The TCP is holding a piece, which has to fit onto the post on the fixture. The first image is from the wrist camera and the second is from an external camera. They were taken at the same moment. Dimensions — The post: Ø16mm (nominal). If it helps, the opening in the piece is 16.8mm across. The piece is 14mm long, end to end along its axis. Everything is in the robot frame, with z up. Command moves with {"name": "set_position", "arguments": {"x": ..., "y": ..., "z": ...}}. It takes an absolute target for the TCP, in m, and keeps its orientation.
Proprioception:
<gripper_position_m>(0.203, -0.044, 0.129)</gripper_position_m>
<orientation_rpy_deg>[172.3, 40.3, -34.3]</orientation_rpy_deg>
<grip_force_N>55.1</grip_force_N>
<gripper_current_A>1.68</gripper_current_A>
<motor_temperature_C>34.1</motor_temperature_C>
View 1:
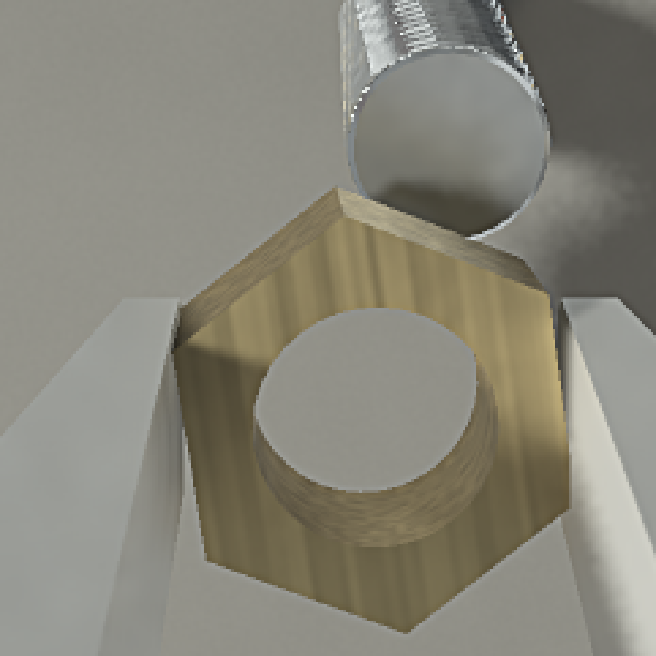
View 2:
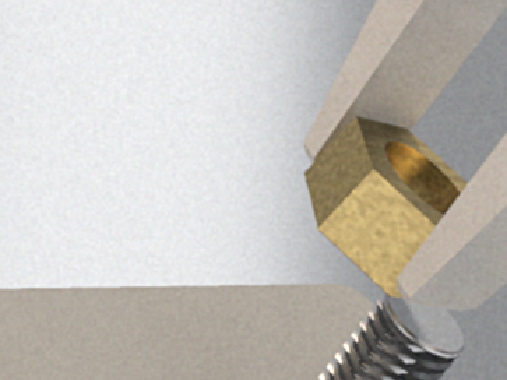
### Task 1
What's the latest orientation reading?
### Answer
[172.3, 40.3, -34.3]
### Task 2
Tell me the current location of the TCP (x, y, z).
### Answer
(0.203, -0.044, 0.129)
